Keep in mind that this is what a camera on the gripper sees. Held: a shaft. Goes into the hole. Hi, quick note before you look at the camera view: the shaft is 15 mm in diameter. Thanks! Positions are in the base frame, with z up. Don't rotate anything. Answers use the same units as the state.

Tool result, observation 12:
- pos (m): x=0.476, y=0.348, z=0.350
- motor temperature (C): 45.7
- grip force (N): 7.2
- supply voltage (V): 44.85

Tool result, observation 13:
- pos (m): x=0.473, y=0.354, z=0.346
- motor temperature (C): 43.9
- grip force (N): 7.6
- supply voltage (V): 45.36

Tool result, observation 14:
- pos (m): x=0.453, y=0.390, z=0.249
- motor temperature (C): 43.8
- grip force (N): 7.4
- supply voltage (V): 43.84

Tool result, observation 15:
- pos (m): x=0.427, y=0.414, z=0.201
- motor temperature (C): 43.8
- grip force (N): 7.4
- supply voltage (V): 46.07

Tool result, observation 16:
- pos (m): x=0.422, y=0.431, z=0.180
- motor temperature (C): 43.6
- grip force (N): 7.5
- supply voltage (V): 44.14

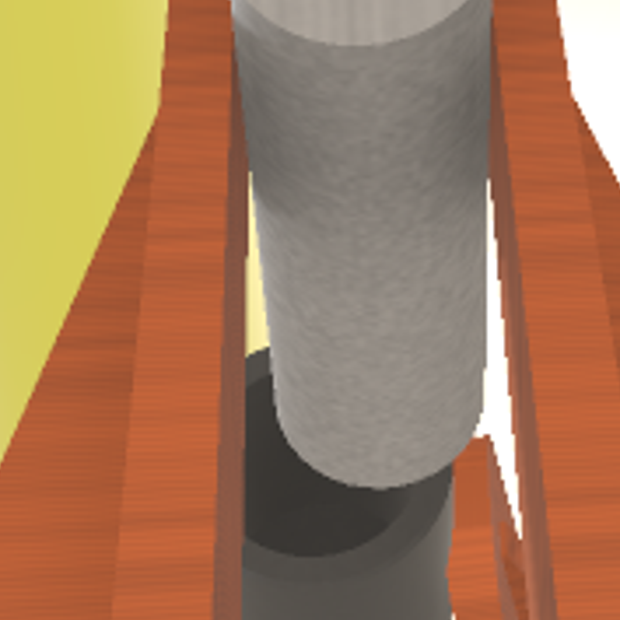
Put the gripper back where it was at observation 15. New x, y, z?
x=0.427, y=0.414, z=0.201
